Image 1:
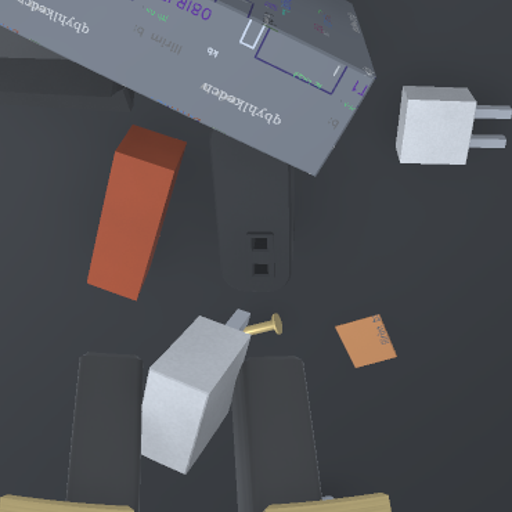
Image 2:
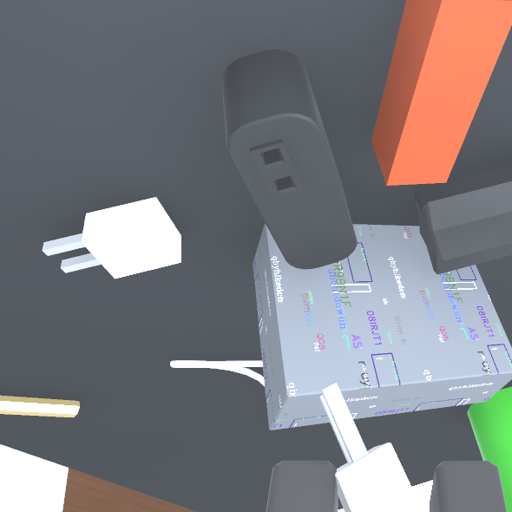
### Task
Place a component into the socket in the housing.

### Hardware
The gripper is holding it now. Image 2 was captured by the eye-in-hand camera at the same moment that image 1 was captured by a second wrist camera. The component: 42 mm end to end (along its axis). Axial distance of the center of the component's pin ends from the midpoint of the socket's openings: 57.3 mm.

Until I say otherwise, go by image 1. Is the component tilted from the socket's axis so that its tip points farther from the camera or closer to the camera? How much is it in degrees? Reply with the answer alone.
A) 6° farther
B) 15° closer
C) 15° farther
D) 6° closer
C

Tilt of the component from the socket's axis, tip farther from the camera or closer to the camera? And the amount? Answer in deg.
farther, 15°

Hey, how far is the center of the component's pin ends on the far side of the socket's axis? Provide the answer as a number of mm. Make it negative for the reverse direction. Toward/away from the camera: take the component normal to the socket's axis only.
-19

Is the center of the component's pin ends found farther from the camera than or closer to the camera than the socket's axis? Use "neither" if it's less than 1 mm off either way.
closer

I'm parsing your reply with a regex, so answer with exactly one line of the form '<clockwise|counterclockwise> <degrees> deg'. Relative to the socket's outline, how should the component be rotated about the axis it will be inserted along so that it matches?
counterclockwise 12 deg

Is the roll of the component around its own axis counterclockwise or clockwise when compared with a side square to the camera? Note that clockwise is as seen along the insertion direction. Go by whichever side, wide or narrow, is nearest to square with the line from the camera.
counterclockwise

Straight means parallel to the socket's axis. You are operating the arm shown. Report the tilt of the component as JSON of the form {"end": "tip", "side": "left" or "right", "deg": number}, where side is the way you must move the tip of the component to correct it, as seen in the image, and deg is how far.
{"end": "tip", "side": "left", "deg": 14}

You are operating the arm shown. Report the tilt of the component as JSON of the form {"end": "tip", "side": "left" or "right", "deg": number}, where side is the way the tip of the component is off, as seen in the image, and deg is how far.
{"end": "tip", "side": "right", "deg": 14}
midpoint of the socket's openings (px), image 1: (260, 257)
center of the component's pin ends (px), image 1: (237, 334)
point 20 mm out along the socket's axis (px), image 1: (255, 294)
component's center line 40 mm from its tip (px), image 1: (171, 420)
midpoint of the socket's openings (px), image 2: (277, 172)
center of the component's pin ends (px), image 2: (327, 390)
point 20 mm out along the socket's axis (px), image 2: (286, 226)
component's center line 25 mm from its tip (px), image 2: (374, 497)
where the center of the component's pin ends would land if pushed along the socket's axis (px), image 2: (295, 211)
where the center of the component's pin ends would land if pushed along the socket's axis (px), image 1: (258, 214)
